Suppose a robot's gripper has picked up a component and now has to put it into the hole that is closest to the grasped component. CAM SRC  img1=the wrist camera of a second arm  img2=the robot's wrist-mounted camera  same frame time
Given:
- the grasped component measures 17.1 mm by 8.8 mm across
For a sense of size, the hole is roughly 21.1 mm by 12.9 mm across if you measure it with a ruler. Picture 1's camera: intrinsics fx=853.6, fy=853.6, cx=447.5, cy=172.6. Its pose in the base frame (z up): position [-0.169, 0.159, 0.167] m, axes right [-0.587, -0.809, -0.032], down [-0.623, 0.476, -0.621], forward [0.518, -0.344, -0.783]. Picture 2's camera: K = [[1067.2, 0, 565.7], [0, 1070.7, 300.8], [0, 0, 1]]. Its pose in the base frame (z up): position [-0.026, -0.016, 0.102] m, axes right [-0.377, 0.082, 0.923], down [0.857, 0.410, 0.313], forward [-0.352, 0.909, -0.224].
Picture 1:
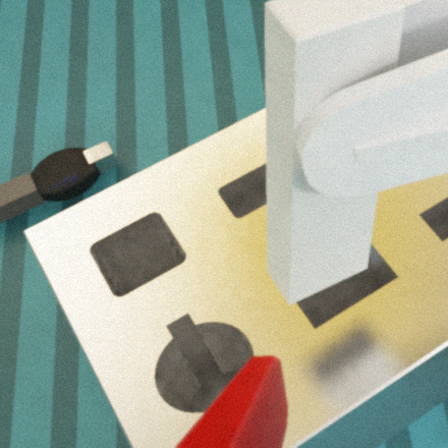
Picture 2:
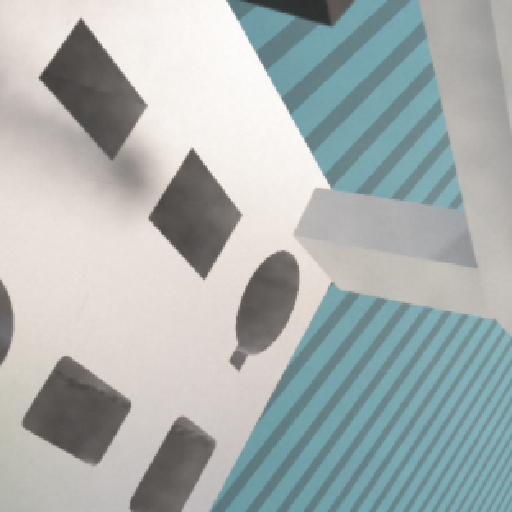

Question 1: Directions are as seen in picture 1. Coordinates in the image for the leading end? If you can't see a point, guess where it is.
(317, 271)
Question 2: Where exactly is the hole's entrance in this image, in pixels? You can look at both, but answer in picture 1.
(341, 281)
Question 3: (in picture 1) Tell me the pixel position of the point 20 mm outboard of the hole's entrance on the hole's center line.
(328, 229)
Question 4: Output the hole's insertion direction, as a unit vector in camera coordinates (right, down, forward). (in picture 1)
[0.03, 0.62, 0.78]
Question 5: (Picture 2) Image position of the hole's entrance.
(198, 216)
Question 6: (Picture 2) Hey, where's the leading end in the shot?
(325, 239)
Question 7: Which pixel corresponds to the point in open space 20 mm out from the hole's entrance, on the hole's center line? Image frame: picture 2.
(309, 255)
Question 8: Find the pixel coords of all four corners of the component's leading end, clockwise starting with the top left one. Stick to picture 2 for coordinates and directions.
(313, 190), (355, 244), (337, 285), (292, 233)
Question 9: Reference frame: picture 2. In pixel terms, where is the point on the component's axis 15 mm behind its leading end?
(407, 254)
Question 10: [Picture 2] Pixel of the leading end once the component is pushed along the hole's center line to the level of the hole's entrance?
(230, 206)
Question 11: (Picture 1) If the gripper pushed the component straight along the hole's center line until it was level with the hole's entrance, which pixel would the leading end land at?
(330, 315)
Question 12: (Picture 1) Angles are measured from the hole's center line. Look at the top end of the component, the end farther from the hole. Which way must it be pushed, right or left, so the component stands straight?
Left
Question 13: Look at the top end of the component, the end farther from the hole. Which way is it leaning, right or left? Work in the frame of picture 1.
Right
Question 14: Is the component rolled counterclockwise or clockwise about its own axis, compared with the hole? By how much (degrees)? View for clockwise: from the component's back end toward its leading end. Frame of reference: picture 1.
1 deg clockwise
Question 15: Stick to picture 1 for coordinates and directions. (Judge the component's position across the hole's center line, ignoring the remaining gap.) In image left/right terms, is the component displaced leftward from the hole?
Yes
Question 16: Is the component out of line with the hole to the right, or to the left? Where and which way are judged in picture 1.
left
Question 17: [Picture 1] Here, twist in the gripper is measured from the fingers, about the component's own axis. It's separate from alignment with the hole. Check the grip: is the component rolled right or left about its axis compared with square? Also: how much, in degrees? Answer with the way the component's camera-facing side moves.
12 deg right
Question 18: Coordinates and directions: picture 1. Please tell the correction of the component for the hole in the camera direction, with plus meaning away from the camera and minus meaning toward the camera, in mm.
+7 mm
